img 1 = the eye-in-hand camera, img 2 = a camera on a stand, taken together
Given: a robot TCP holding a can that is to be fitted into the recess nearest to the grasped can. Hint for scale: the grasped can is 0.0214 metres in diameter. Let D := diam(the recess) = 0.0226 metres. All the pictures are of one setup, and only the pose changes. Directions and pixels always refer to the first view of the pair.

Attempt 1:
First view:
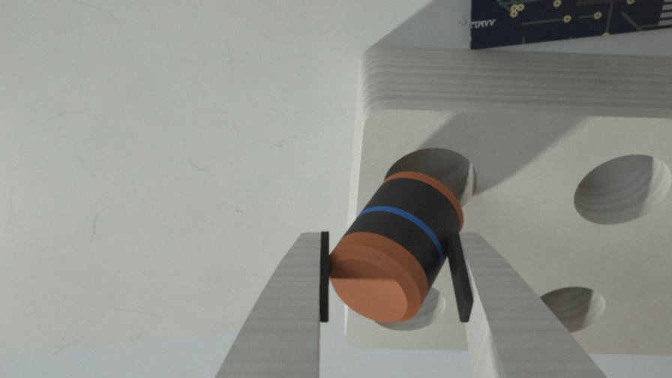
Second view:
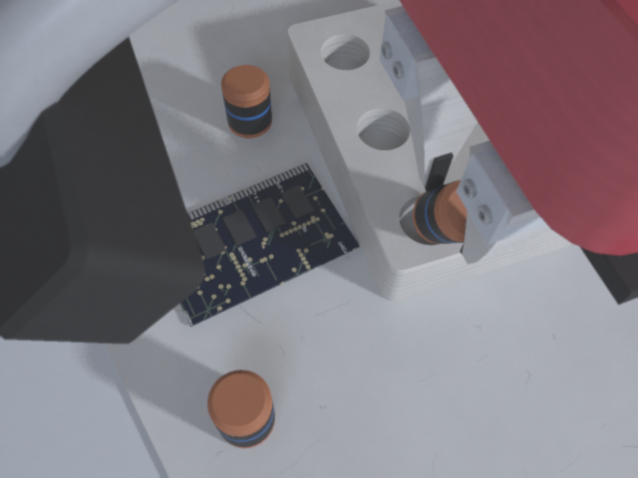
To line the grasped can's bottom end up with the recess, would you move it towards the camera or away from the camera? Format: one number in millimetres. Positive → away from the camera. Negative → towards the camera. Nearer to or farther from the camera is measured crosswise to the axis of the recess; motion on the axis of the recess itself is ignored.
-1.7
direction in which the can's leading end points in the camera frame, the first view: [0.47, -0.57, 0.67]

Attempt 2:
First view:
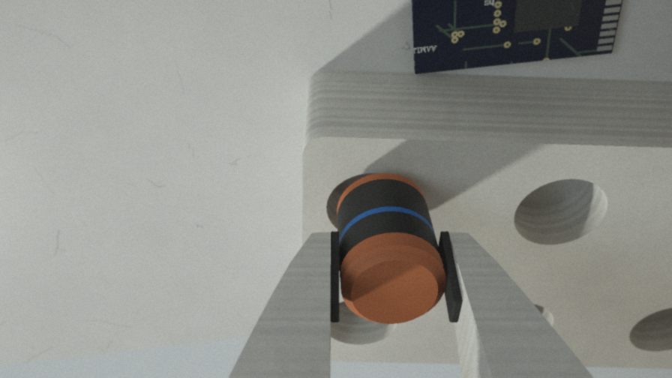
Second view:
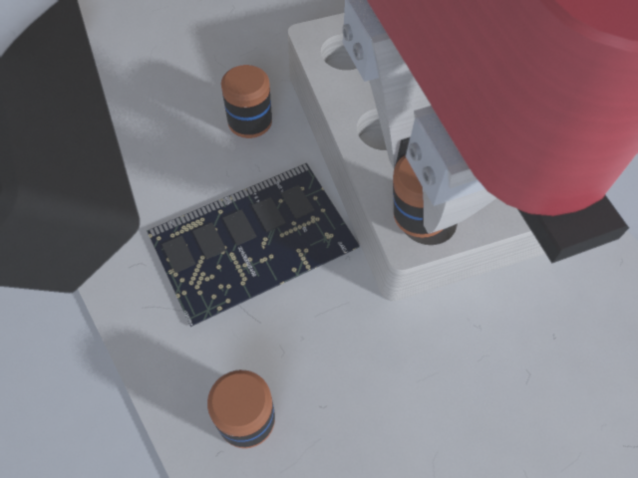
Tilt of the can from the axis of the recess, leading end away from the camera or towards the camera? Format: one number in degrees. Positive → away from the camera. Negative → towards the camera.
7.1
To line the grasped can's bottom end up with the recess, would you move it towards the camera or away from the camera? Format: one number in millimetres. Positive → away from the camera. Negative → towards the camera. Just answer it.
2.1
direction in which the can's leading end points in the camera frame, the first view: [-0.03, -0.55, 0.83]

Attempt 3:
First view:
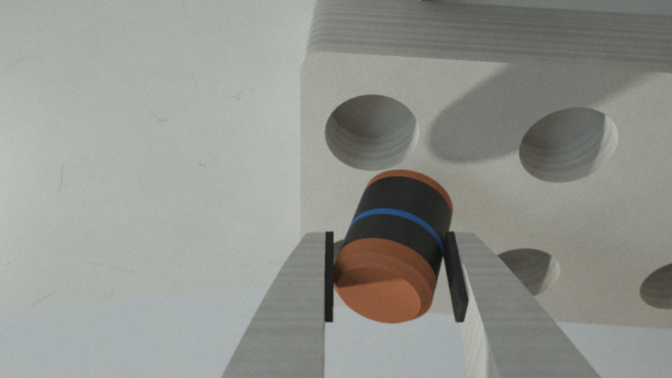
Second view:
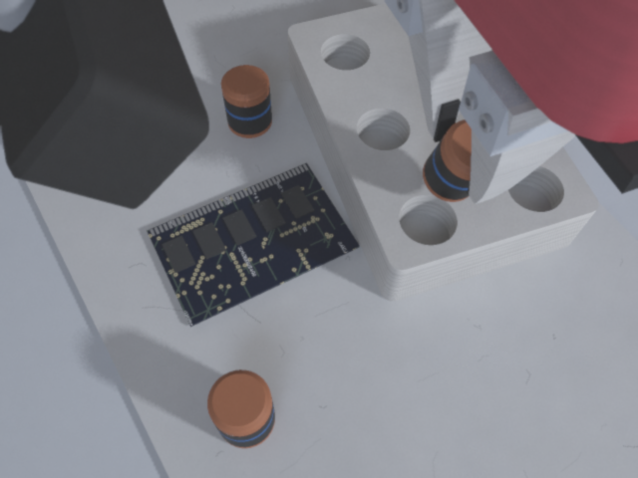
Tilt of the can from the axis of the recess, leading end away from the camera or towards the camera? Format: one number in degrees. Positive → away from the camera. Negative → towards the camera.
0.0
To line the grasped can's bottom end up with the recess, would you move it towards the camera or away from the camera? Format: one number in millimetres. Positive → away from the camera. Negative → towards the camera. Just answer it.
-11.9
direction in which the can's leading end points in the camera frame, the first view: [0.30, -0.64, 0.70]

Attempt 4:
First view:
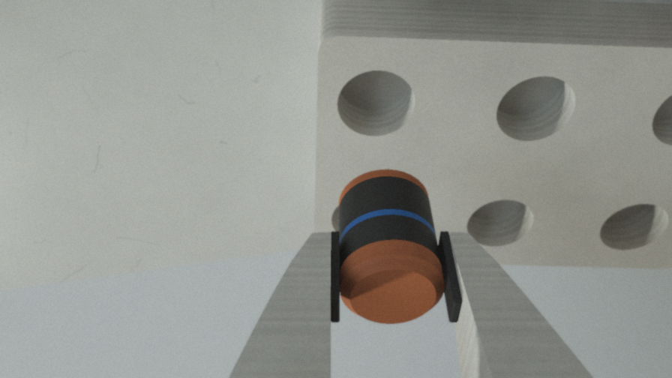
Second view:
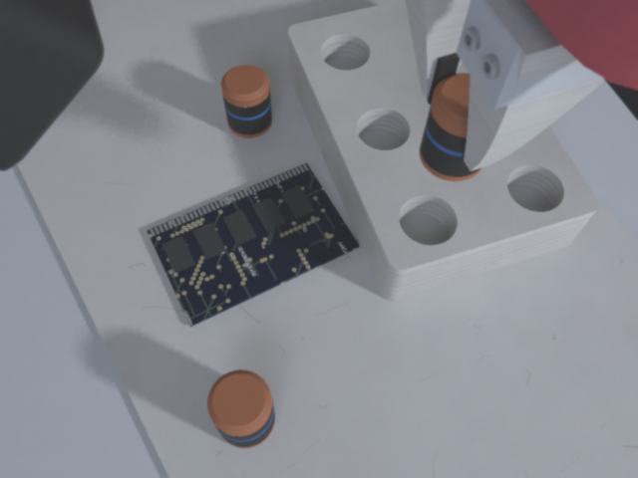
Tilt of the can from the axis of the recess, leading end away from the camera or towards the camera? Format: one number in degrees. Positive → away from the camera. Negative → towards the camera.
0.0
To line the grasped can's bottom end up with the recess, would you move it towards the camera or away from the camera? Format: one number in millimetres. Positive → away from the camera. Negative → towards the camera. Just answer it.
-0.4
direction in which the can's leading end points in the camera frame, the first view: [0.00, -0.66, 0.76]

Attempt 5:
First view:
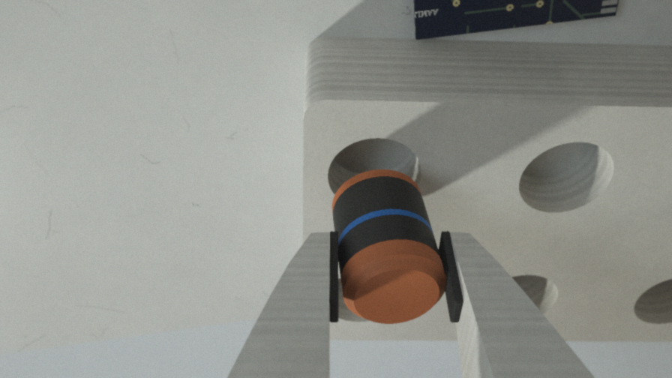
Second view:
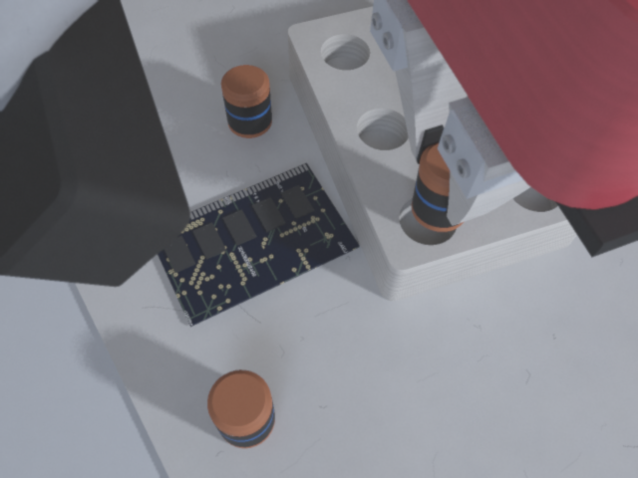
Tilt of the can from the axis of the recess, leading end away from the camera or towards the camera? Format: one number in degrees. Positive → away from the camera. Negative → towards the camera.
-0.5
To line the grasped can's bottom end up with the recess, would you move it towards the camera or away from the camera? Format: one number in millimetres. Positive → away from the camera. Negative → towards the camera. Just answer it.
-3.8
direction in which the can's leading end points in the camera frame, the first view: [-0.09, -0.65, 0.75]

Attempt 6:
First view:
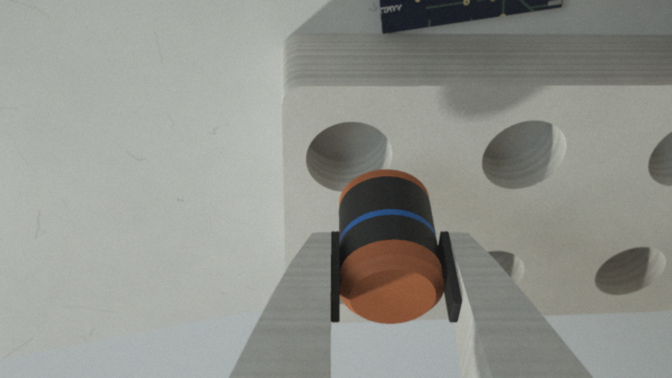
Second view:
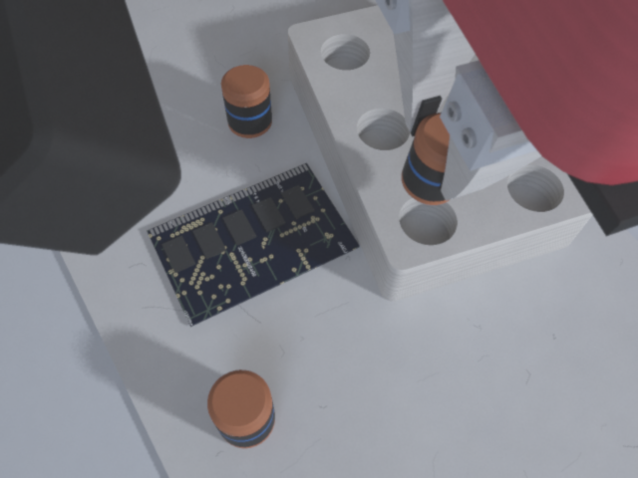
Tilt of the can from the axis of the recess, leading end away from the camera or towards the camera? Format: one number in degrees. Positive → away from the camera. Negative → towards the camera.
-1.2
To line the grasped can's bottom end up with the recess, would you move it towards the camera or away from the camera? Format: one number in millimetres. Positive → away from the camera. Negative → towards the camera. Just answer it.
-1.6
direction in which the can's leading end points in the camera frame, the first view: [0.00, -0.66, 0.76]
